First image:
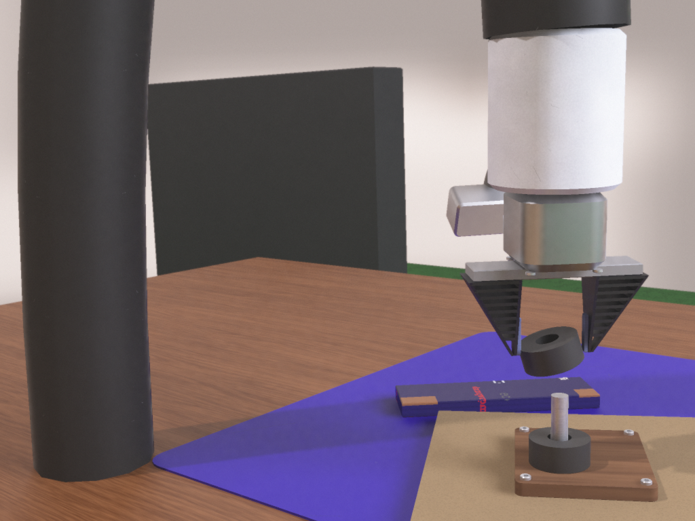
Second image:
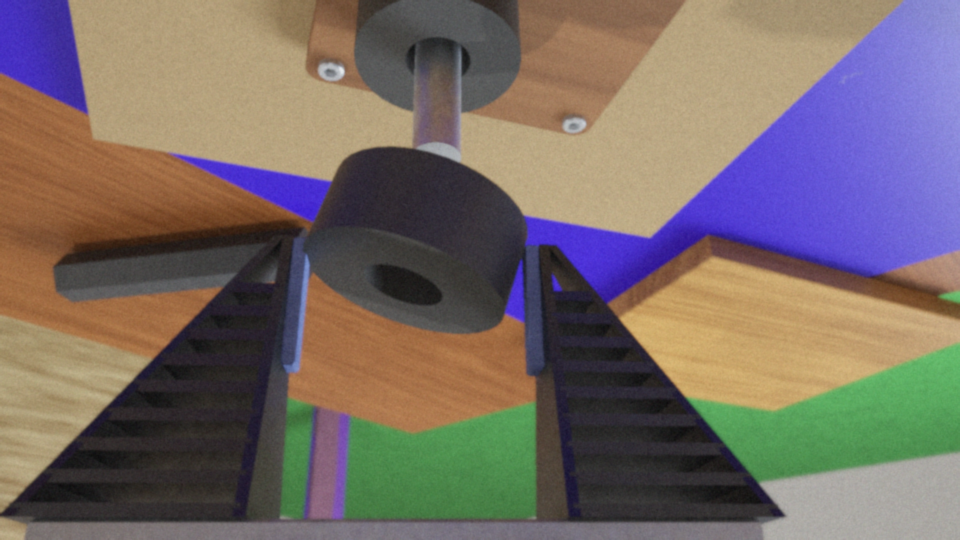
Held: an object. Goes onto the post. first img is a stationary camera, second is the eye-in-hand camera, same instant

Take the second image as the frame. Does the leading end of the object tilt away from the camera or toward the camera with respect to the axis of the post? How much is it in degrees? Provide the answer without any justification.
toward, 2.0°
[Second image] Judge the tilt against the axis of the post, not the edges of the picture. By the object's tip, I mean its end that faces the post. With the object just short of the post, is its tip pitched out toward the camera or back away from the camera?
Out toward the camera
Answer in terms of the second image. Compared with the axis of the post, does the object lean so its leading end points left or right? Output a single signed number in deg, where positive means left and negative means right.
-16.8
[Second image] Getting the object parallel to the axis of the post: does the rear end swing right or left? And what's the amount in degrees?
right, 16.8°
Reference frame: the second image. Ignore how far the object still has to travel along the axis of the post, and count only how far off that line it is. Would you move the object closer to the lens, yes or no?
No
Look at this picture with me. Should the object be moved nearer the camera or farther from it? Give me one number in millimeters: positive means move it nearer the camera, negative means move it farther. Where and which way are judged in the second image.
-7 mm
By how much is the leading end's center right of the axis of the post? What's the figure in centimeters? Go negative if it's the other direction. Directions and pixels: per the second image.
-0.1
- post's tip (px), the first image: (559, 395)
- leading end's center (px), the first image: (554, 363)
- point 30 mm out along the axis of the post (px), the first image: (559, 339)
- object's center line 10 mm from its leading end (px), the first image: (549, 346)
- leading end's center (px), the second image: (431, 209)
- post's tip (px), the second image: (436, 157)
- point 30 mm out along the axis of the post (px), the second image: (433, 309)
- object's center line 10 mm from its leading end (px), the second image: (411, 262)
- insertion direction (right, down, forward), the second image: [-0.01, -0.88, 0.47]
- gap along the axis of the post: 1.5 cm
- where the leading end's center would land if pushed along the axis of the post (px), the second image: (433, 132)
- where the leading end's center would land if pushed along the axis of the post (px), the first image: (554, 391)
